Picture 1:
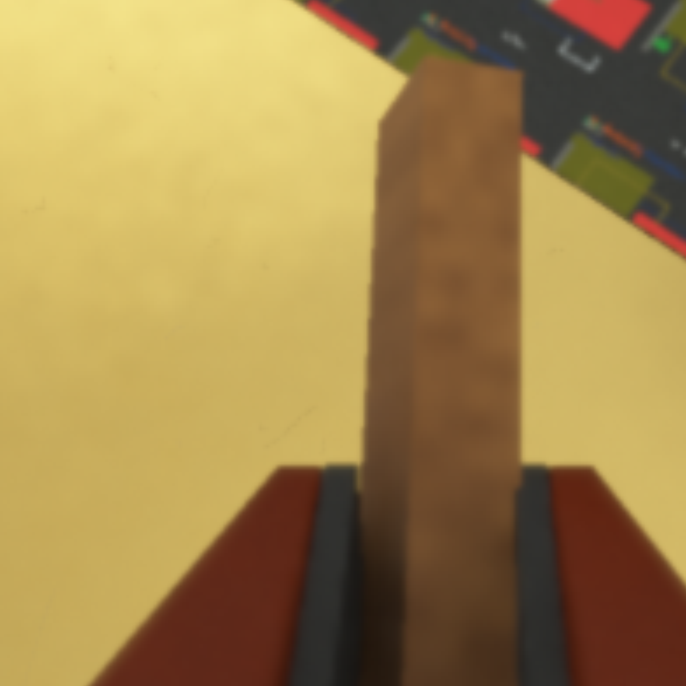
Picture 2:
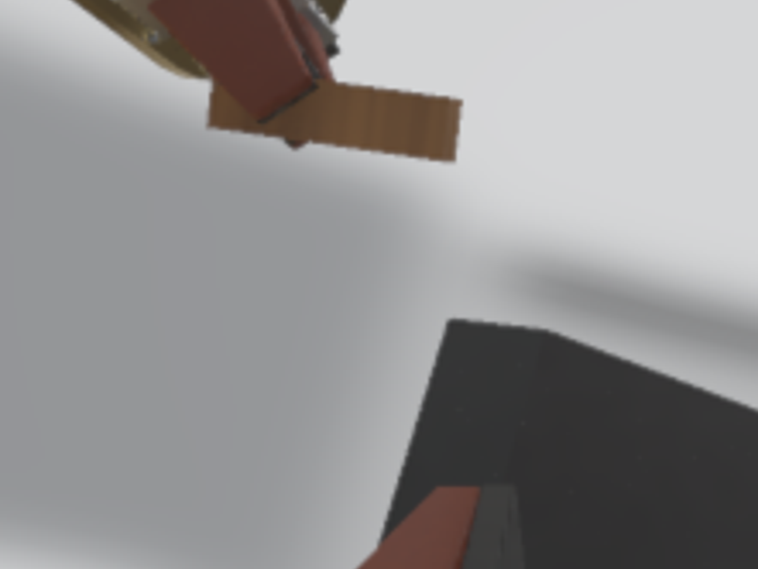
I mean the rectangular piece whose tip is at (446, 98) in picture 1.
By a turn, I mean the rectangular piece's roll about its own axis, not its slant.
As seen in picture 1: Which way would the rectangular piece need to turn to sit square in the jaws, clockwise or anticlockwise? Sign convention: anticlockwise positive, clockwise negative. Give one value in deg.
+19

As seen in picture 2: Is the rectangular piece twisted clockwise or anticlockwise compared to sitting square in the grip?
anticlockwise

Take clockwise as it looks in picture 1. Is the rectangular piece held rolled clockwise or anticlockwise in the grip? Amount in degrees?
clockwise, 19°
